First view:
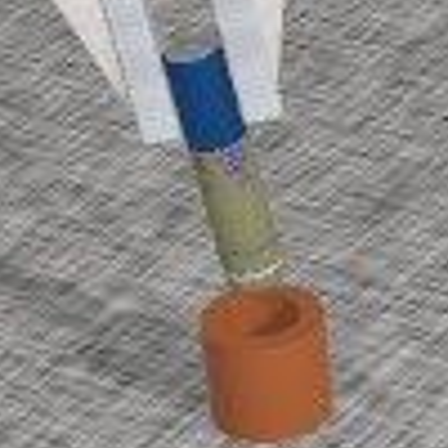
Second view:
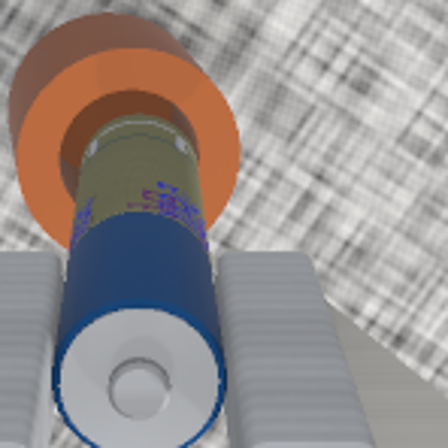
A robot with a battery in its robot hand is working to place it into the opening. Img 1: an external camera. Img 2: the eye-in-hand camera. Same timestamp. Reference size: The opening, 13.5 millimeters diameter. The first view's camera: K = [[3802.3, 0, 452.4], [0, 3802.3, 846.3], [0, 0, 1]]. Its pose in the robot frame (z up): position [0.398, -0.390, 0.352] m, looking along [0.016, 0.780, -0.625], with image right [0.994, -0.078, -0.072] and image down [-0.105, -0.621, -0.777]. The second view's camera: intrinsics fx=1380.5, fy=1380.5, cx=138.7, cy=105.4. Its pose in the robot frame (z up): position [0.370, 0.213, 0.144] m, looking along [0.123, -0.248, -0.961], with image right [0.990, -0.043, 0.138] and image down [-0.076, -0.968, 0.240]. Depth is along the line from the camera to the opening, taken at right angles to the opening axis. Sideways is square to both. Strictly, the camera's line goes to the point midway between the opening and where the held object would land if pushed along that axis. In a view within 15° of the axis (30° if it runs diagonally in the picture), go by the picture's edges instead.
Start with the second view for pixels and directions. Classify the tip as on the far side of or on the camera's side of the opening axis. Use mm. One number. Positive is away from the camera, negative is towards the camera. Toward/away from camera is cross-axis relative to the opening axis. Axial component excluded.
-1.0
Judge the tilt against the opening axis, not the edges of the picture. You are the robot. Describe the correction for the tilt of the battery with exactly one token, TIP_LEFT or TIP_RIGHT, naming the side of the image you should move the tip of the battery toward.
TIP_LEFT
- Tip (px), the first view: [256, 276]
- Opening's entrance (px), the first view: [261, 316]
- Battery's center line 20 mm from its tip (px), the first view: [227, 174]
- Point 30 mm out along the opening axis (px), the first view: [242, 159]
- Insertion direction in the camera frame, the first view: [0.07, 0.78, 0.63]
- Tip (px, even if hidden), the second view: [139, 169]
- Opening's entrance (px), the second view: [129, 158]
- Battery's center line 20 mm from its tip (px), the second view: [139, 245]
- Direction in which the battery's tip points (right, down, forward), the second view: [0.00, -0.24, 0.97]
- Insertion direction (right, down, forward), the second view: [-0.14, -0.24, 0.96]
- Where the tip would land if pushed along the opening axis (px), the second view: [129, 147]
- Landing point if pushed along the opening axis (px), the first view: [261, 312]
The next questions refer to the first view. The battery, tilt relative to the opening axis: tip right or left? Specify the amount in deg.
8° right
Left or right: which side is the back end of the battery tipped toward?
Left
